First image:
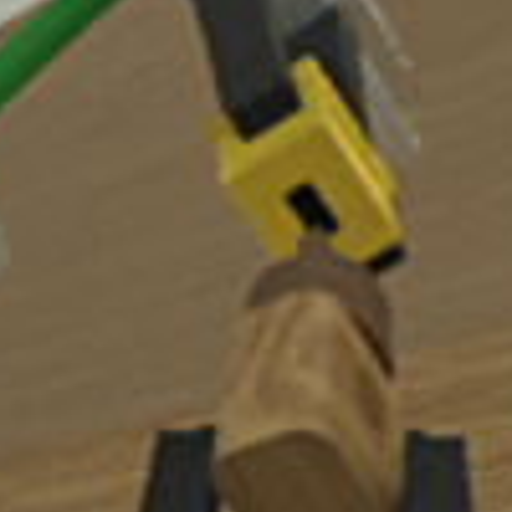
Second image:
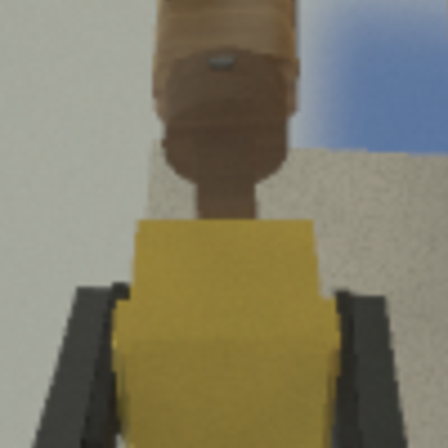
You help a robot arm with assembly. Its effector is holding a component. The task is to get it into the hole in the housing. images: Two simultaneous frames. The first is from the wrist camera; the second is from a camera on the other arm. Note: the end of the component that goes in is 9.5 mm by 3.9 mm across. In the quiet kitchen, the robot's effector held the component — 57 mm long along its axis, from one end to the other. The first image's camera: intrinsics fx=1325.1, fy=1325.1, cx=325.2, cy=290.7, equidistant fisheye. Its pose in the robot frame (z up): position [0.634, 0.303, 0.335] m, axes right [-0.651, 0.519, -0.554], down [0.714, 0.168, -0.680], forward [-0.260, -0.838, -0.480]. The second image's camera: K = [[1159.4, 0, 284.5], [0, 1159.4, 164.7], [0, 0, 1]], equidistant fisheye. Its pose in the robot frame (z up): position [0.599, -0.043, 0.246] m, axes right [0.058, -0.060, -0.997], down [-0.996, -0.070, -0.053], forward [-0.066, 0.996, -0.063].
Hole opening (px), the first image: (312, 212)
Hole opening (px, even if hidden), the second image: (224, 272)

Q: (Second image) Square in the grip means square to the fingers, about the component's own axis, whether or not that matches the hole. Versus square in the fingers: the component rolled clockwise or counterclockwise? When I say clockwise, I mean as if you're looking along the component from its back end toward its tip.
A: Counterclockwise

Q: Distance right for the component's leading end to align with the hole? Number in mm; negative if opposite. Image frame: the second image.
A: -0.2

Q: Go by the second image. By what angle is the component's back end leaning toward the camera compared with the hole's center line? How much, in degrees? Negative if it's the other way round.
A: +9
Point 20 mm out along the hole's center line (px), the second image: (224, 191)
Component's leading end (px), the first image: (323, 251)
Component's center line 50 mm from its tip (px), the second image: (225, 22)
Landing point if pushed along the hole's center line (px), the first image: (314, 212)
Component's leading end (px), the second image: (225, 217)

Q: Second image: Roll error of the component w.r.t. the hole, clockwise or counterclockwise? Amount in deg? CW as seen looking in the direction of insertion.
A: Clockwise, 4°
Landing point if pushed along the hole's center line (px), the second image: (226, 273)

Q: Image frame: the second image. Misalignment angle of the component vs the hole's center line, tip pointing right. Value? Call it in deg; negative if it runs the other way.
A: 0
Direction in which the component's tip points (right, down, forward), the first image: [0.03, -0.56, 0.83]
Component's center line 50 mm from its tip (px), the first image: (310, 474)
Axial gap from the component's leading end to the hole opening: 13.5 mm
